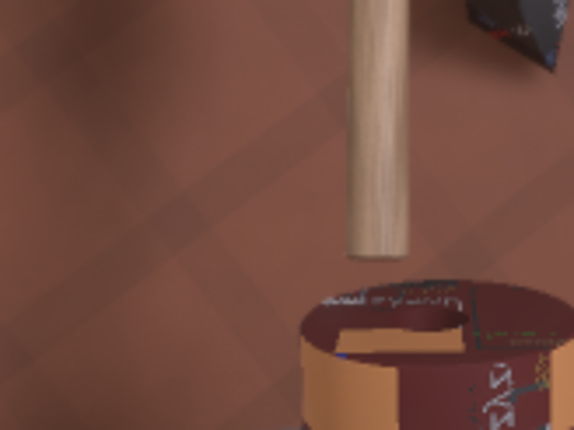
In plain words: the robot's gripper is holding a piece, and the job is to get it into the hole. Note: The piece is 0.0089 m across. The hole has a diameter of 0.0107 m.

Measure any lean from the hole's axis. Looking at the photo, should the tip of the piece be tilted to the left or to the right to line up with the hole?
To the right.
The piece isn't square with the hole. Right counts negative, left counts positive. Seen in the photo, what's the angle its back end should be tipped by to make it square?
2°
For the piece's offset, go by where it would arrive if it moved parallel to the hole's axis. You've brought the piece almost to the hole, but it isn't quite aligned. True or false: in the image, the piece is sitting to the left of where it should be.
True
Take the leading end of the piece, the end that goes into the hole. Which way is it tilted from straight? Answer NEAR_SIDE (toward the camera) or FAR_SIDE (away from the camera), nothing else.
NEAR_SIDE
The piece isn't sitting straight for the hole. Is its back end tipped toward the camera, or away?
Away
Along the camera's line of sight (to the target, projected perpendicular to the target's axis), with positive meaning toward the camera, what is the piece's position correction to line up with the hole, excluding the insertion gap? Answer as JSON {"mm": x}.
{"mm": 10.9}
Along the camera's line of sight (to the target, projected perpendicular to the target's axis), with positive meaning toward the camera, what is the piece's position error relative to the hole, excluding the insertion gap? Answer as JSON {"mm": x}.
{"mm": -10.9}
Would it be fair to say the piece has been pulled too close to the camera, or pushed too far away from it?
pushed
